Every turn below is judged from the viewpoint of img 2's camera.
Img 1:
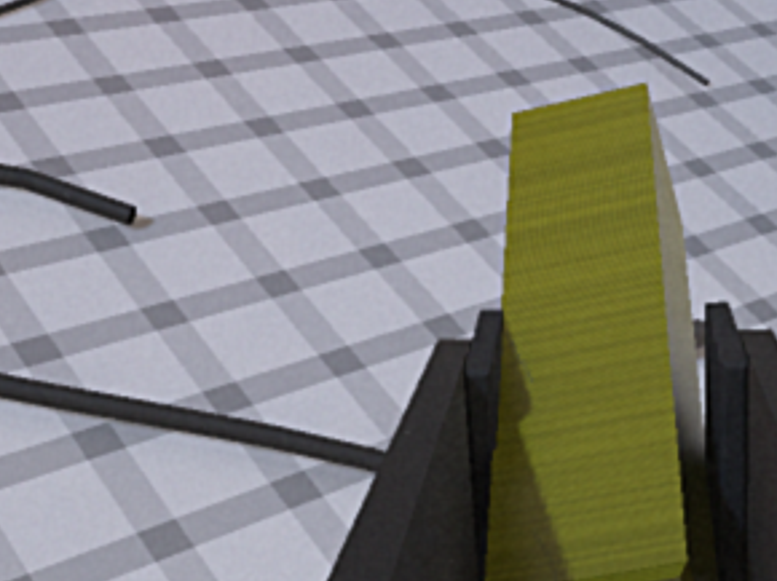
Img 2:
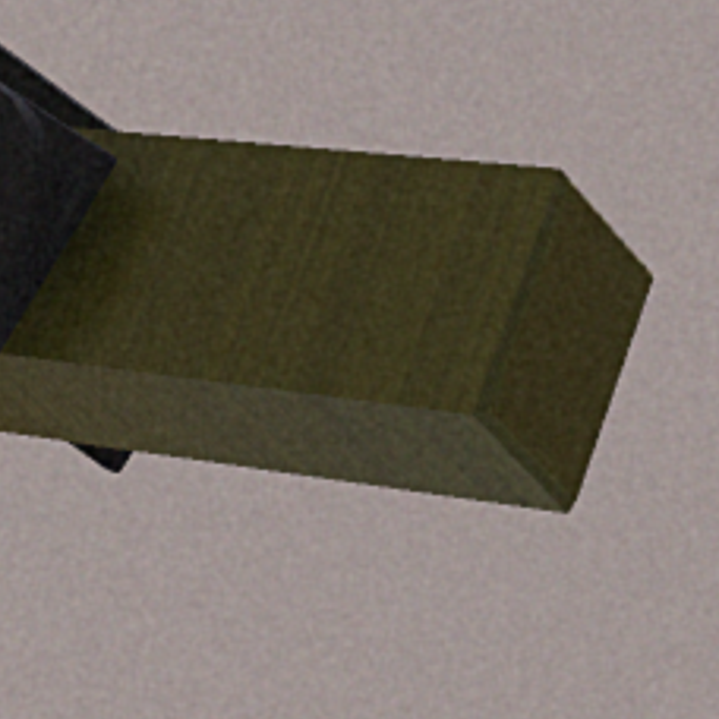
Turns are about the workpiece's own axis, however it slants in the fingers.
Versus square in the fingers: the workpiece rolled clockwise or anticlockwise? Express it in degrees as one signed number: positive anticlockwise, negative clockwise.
-12
